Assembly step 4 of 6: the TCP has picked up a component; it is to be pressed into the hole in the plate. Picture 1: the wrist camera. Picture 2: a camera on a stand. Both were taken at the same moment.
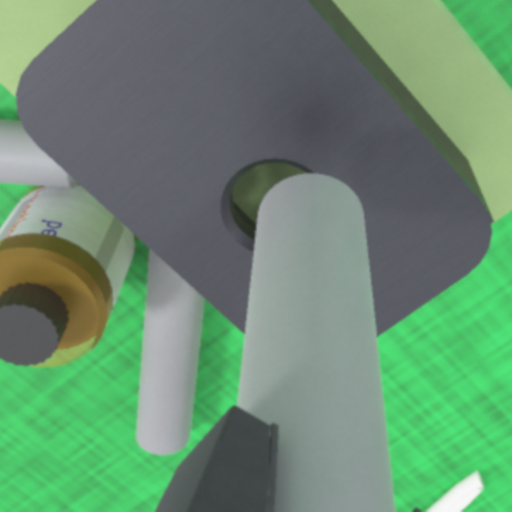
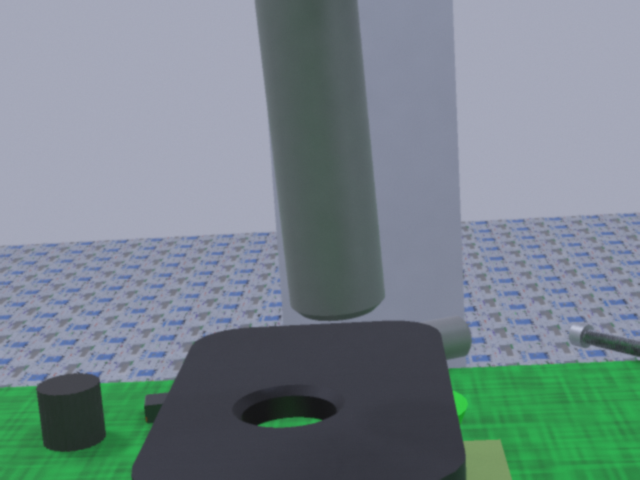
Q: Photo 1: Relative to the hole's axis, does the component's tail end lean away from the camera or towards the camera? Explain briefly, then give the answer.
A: Tip at [311, 214]
50 mm back along its center line: [310, 385]
If it were straight, that would be at [310, 370]
The difference has a component of 15.4 px away from the camera
At about 5.32 px/mm, that's 15.4 / 5.32 = 2.9 mm
Its tail end leans asin(2.9 / 50) = 3° that way, so its tip points towards the camera
=> away

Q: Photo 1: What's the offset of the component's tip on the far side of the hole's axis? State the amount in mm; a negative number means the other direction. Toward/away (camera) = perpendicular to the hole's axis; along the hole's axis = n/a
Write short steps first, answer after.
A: Photo 1: tip at [311, 214], hole at [275, 208]
Photo 2: tip at [338, 307], hole at [288, 404]
Let g be the gap along the axis, d the offset away from photo 1's camera, and s the offset to the right in photo 1
s ≈ 7.7 mm
In photo 1 it looks 0.6 mm out along the axis: 0.46 g + 0.89 d - 0.04 s = 0.6
In photo 2 it looks 20.6 mm out along the axis: 0.93 g - 0.24 d - 0.28 s = 20.6
Solving: g = 21.8 mm, d = -10.3 mm
=> -10.3

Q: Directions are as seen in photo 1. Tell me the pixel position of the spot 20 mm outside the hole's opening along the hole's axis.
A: [272, 252]

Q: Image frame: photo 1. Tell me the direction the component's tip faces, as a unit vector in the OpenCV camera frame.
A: [-0.02, -0.48, 0.88]

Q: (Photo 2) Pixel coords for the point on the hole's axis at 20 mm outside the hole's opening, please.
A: [282, 321]

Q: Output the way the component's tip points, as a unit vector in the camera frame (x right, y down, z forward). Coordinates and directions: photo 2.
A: [0.11, 0.96, 0.26]

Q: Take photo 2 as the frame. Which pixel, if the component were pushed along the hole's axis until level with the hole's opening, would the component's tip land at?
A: [344, 398]

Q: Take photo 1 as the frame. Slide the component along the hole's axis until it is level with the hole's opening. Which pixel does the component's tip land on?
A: [311, 170]

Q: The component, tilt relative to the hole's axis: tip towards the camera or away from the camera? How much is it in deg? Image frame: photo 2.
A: 2° away

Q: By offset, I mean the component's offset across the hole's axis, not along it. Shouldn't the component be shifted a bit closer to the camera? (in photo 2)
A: Yes
